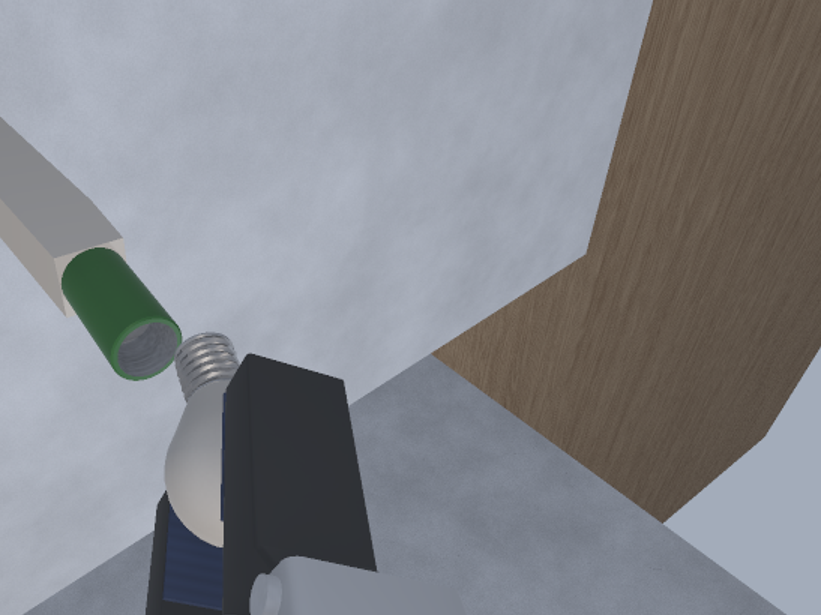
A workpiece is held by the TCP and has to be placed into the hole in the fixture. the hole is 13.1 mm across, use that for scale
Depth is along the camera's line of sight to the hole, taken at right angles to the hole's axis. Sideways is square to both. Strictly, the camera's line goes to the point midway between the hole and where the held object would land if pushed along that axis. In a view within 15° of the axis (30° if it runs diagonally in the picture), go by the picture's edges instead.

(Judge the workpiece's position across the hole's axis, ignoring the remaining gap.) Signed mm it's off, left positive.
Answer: -8.4 mm
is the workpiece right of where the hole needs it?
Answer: yes
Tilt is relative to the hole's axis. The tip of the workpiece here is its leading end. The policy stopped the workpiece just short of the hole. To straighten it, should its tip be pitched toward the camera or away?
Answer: Its tip should be pitched away from the camera.
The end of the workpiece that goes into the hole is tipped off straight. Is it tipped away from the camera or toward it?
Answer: toward
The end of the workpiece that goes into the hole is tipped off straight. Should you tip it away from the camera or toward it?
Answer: away
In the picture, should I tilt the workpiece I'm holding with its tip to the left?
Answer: Yes
